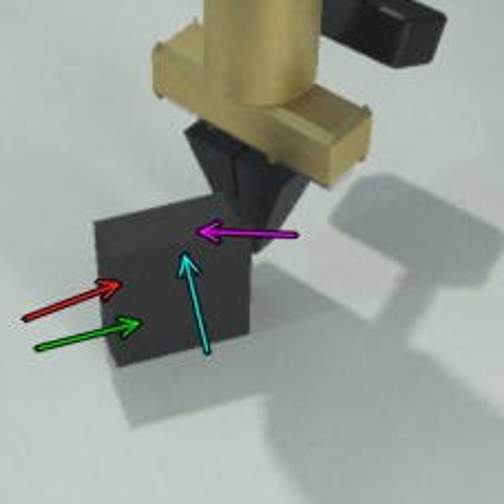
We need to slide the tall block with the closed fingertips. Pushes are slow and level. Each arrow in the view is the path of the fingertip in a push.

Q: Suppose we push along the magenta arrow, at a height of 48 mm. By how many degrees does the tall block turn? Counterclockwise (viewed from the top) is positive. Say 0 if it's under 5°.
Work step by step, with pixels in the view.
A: The push goes from (295, 235) to (200, 231).
In the view, it goes mostly left.
The center of mass is at (174, 280). Projected to the push's height, it's at (173, 259).
The push's line passes above the center of mass.
Pushing left, above the center of mass, turns it counterclockwise.
Answer: 32
